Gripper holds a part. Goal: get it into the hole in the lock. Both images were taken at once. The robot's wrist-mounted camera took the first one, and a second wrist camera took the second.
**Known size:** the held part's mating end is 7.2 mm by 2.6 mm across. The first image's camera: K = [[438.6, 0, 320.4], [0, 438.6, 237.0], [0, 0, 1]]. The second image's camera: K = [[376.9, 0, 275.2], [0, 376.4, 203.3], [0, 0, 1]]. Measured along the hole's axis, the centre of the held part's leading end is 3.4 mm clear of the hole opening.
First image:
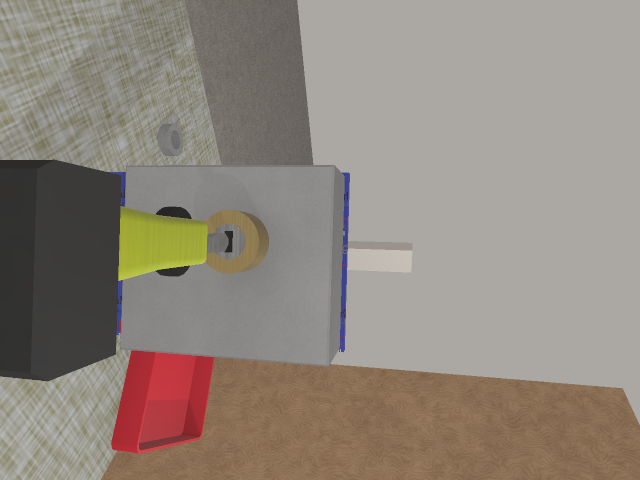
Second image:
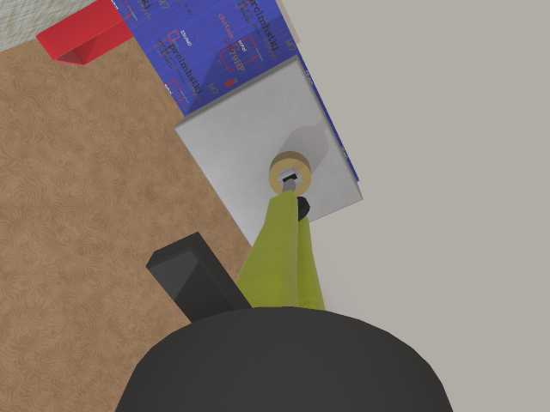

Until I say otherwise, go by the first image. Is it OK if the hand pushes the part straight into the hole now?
Yes. It's lined up and straight, so slide it straight in.
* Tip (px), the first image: (225, 241)
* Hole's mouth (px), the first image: (228, 241)
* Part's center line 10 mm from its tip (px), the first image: (213, 241)
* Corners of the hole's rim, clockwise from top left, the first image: (224, 230), (233, 230), (232, 252), (223, 252)
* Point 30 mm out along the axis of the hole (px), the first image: (189, 241)
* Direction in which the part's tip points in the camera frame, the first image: [0.19, 0.01, 0.98]
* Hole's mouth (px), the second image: (289, 178)
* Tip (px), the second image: (289, 181)
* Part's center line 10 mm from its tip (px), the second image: (289, 188)
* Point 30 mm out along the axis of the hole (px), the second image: (289, 203)
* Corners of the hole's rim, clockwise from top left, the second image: (282, 179), (295, 173), (297, 178), (284, 184)
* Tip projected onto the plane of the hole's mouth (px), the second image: (290, 178)
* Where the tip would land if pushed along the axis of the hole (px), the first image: (228, 241)
